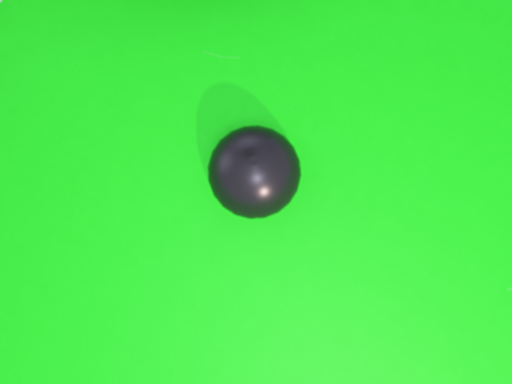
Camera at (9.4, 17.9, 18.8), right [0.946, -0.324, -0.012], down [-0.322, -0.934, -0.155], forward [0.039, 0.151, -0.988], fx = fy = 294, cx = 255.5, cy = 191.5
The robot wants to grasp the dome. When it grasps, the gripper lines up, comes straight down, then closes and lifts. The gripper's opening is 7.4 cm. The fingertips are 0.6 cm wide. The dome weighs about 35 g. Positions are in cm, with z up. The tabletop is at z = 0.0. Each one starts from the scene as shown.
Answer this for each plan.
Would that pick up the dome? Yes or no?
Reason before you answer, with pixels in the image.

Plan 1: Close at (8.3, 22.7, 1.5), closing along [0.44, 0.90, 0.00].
Open fingertips: (207, 229) and (225, 110)
Their height above the table: 1.5 cm
Way in: clear.
The fingers overlap it by 0.8 cm from their tips.
They meet a corner or a slope.
That's too steep for friction to hold.
Answer: No

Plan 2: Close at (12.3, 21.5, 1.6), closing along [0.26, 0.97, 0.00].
Open fingertips: (281, 106) and (292, 226)
Their height above the table: 1.6 cm
Way in: clear.
The fingers overlap it by 0.9 cm from their tips.
They meet a corner or a slope.
That's too steep for friction to hold.
Answer: No
